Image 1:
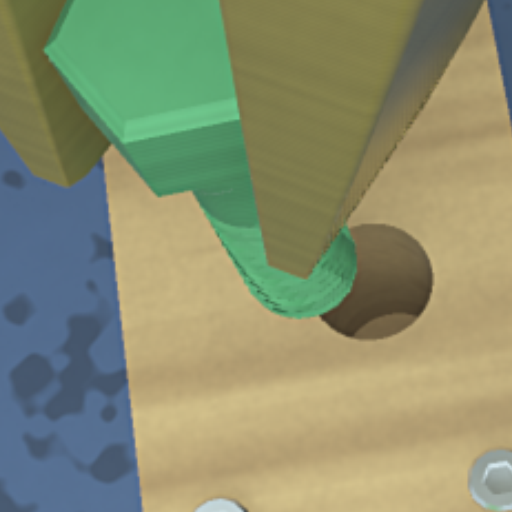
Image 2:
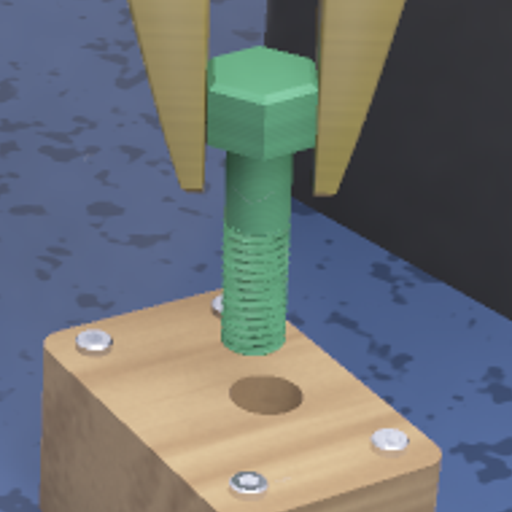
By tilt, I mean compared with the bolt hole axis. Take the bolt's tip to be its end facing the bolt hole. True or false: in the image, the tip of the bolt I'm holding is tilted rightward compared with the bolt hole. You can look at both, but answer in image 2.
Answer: True

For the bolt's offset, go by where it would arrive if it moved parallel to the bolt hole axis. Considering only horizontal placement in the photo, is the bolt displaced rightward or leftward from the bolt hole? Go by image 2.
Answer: It's displaced leftward.

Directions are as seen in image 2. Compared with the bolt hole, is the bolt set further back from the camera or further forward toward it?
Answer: Further forward

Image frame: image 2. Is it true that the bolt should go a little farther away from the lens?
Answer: Yes
